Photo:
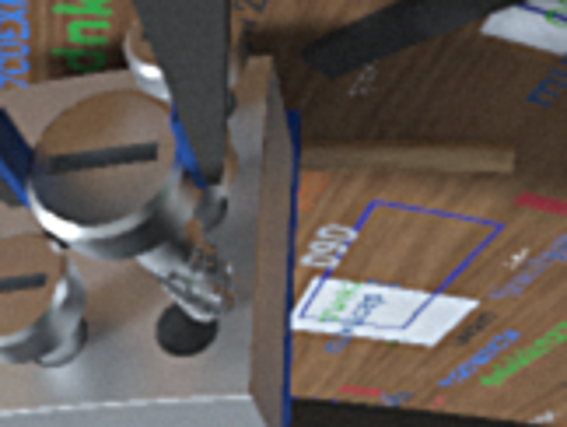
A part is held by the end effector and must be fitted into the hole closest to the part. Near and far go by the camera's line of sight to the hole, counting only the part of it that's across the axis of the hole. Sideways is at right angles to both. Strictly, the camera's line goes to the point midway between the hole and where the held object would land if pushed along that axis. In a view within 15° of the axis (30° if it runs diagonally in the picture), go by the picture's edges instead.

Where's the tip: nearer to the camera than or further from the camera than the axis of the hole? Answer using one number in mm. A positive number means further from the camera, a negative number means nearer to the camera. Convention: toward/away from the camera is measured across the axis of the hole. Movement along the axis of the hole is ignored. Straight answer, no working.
5

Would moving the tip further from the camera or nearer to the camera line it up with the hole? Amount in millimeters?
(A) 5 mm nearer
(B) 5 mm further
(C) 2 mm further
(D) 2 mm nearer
A

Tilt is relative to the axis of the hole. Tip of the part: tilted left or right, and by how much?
Right by 4.8°

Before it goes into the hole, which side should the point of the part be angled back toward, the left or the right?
It should be angled back toward the left.

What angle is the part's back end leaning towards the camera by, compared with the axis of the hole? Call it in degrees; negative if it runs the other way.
6.0

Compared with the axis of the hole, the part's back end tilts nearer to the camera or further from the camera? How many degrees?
nearer, 6.0°
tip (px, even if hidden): (210, 292)
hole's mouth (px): (186, 327)
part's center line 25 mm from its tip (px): (185, 262)
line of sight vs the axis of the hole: 26.7°
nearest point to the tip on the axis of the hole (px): (185, 324)
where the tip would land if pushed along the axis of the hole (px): (211, 296)
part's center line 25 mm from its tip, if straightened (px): (189, 249)
